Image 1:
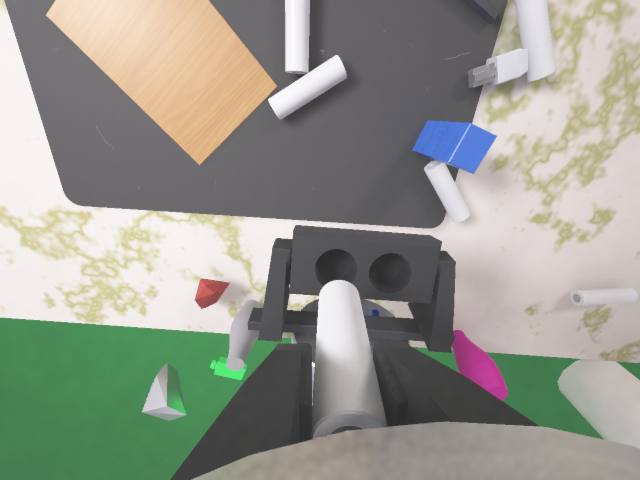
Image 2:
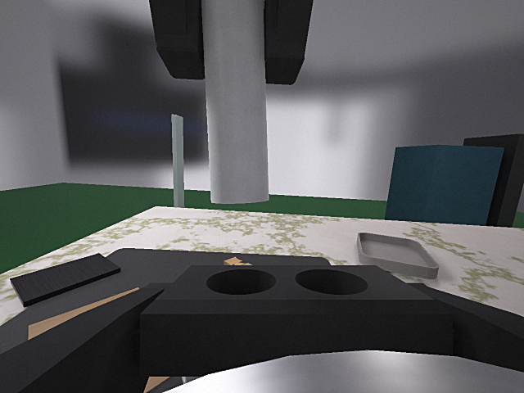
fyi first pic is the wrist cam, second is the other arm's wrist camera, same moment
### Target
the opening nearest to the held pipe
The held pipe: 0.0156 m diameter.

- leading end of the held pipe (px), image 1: [339, 298]
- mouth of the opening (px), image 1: [336, 269]
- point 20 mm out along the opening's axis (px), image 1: [339, 286]
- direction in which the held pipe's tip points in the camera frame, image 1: [0.03, -0.31, 0.95]
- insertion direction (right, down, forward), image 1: [-0.01, -0.23, 0.97]
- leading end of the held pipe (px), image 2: [240, 200]
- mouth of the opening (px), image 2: [241, 280]
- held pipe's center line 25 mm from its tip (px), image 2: [236, 106]
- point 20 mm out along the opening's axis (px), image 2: [241, 210]
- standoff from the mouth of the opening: 22.9 mm
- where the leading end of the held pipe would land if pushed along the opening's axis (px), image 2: [240, 284]
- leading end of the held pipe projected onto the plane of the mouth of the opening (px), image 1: [335, 277]

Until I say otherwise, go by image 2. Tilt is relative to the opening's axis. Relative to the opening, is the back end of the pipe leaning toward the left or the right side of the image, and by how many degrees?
Toward the left side, 2 degrees

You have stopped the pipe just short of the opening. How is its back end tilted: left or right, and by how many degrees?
Left, 2°

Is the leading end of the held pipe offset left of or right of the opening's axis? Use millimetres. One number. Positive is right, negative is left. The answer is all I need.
-0.4

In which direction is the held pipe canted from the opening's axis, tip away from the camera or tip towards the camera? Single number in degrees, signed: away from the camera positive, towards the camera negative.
+5

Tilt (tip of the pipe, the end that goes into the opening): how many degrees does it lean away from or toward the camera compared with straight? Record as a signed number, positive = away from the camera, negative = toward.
5°

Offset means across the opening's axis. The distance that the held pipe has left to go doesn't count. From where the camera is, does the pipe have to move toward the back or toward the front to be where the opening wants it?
back

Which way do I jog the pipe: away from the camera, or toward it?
away

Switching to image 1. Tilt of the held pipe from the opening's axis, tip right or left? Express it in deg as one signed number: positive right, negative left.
+3
